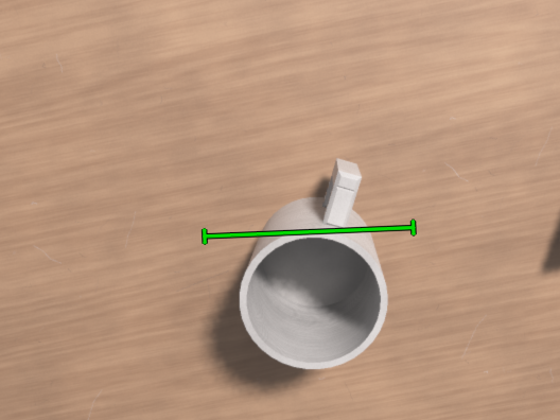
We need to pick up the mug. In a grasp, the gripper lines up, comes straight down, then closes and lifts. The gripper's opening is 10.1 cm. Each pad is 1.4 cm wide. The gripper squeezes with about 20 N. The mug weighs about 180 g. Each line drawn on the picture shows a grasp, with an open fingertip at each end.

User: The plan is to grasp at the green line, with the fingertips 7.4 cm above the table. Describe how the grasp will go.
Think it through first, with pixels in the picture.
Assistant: Open fingertips: [204, 236] and [413, 227]
Way in: clear.
The fingers overlap it by 0.3 cm from their tips.
They meet a corner or a slope.
That's too steep for friction to hold.
Answer: It slips out as the fingers close.
